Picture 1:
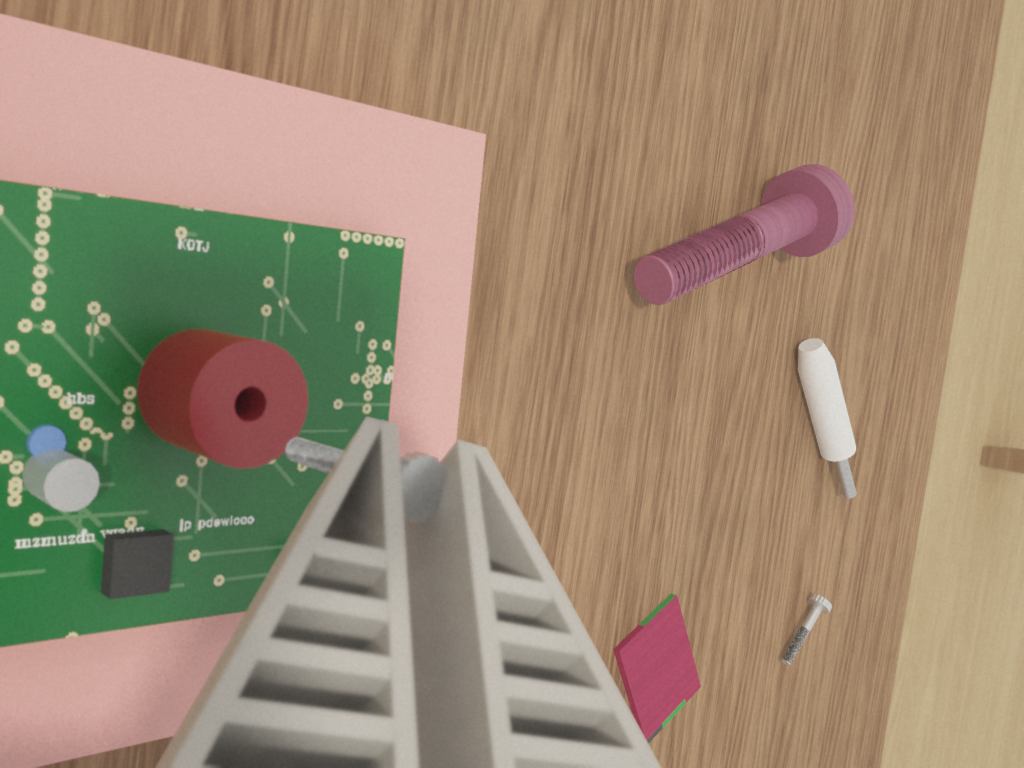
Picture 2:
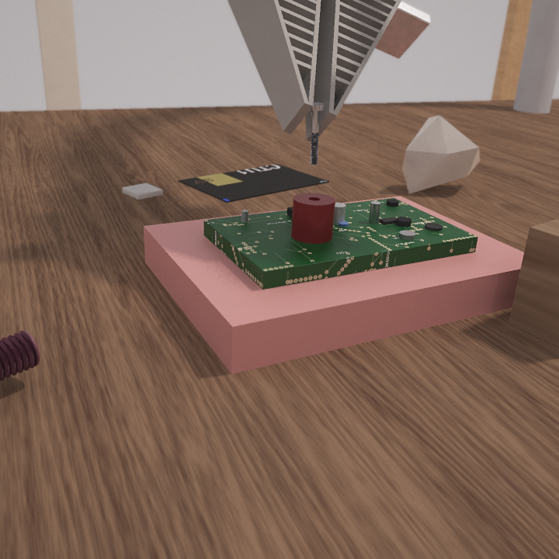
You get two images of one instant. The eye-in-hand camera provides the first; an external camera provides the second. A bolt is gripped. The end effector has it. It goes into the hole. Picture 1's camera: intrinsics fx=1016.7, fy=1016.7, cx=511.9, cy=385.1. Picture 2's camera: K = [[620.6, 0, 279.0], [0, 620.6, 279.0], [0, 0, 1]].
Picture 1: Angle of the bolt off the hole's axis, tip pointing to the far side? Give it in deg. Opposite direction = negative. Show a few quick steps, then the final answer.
If it were straight, the bolt would be seen about 33° from end-on
It's seen about 36° from end-on
Its back end leans 36 - 33 = 3° to the far side, so its tip points to the near side
So: -3
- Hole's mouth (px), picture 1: [251, 404]
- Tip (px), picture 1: [295, 449]
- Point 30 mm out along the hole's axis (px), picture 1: [387, 444]
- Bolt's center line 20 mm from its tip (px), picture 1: [402, 482]
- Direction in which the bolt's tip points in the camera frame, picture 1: [-0.71, -0.13, 0.69]
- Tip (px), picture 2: [314, 164]
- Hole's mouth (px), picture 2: [314, 198]
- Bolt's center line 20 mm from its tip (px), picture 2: [315, 112]
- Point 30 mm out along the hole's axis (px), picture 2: [319, 122]
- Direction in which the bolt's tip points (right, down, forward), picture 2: [0.00, 0.90, 0.43]
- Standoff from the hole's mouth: 13.0 mm
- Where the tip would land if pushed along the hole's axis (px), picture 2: [311, 196]
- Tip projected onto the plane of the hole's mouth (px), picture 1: [242, 431]
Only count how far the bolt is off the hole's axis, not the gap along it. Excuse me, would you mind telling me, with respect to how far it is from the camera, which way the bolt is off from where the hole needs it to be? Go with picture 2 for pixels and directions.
Too far from the camera
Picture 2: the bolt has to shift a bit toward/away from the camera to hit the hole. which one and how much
toward, 3.5 mm
